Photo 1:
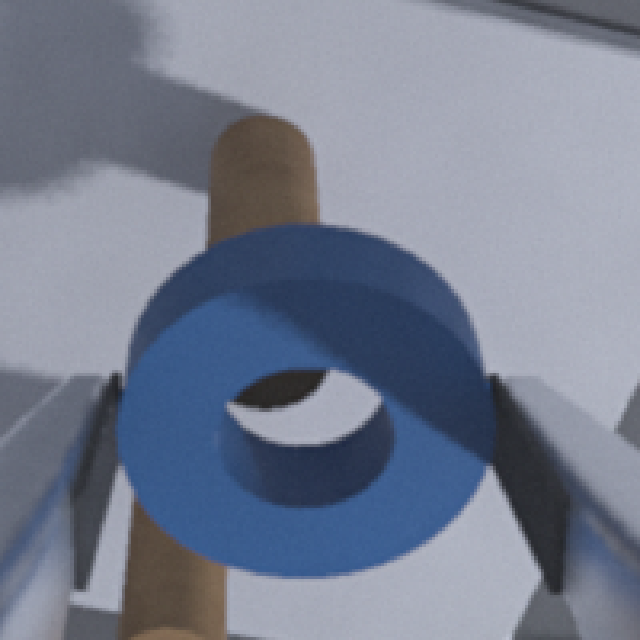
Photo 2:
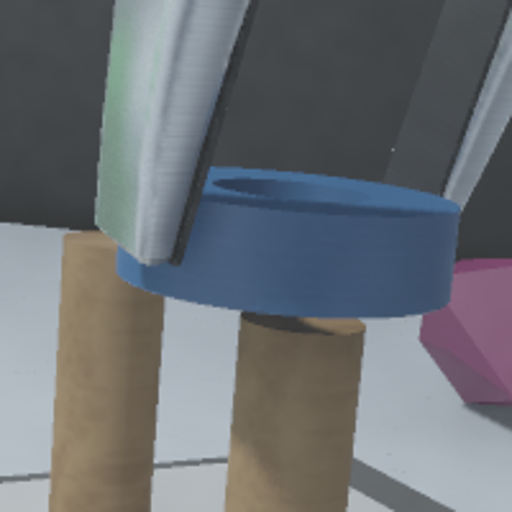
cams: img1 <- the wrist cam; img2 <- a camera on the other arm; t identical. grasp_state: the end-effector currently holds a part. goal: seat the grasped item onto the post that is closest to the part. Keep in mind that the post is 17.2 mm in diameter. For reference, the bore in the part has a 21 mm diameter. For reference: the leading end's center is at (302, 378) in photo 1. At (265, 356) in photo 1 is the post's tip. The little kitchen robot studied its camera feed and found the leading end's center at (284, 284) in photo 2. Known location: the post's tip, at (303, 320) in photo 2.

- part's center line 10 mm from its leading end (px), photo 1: (304, 427)
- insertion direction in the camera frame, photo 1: [0.02, -0.55, 0.83]
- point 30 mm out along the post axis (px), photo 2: (324, 97)
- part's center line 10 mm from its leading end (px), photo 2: (291, 209)
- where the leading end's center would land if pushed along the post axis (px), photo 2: (281, 323)
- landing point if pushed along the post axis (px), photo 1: (301, 354)

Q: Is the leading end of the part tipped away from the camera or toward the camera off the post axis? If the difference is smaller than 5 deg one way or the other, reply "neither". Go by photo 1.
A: neither

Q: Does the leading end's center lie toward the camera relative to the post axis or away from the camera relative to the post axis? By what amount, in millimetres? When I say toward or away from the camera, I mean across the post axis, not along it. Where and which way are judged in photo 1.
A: toward, 0.1 mm

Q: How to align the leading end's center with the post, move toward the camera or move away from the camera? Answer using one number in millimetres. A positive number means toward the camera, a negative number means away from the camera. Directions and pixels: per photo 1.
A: -0.1

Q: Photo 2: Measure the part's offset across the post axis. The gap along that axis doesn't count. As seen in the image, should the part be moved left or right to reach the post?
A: Right

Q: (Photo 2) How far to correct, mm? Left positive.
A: -2.9 mm
